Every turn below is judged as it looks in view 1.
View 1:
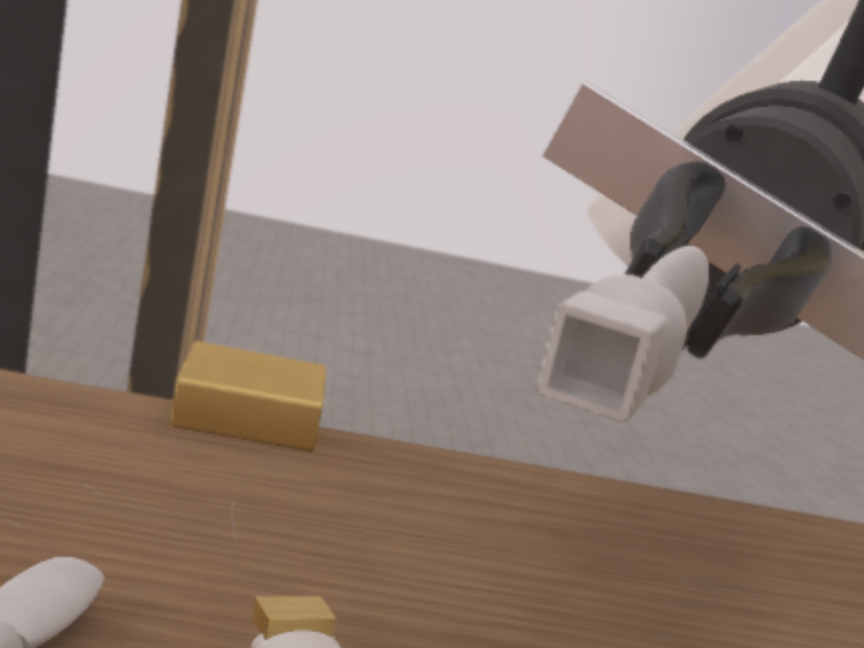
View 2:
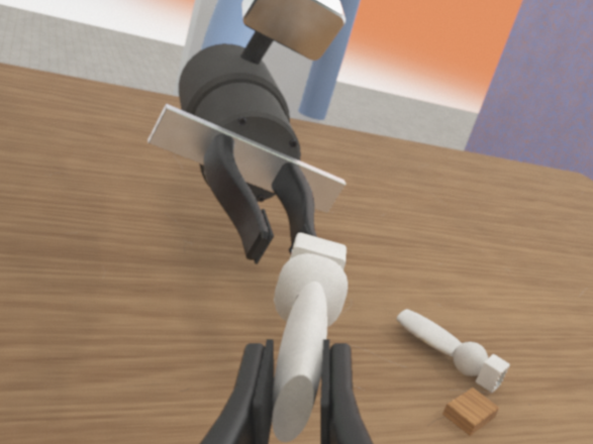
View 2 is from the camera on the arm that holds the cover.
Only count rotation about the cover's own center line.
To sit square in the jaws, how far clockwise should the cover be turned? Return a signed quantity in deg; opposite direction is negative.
+16
